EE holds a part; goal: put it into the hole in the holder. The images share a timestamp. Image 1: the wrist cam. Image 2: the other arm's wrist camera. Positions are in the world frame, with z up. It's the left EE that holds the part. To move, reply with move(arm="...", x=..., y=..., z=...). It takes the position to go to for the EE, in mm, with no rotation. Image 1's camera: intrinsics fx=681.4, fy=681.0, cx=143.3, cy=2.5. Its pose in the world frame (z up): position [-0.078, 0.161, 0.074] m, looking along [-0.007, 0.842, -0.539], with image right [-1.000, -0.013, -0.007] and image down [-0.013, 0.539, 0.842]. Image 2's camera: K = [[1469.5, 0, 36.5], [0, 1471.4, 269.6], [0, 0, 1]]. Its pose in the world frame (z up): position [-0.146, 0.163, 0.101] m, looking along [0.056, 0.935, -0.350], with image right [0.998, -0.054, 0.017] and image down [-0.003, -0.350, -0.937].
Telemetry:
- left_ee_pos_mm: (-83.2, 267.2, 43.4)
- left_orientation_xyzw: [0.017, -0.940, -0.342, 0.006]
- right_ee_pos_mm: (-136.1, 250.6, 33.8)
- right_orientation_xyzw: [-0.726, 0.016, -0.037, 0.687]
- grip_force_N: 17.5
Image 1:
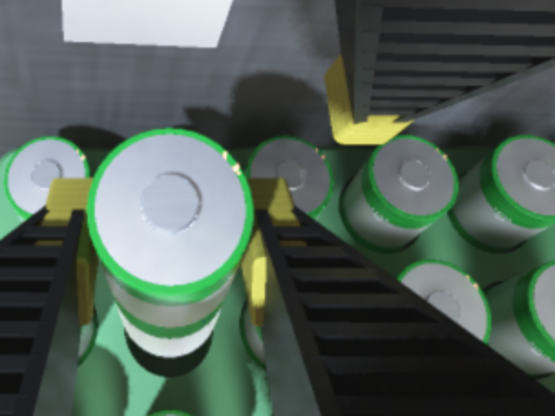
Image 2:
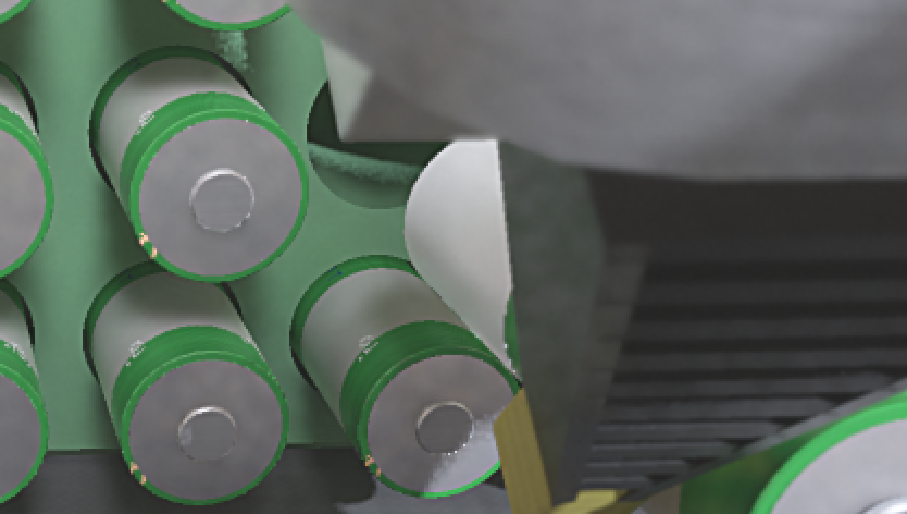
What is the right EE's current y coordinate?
250.6

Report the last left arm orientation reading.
[0.017, -0.940, -0.342, 0.006]

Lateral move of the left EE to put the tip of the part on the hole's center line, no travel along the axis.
move(arm="left", x=-83.4, y=267.2, z=43.7)

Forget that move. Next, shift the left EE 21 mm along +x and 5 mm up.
move(arm="left", x=-62.2, y=267.2, z=48.4)
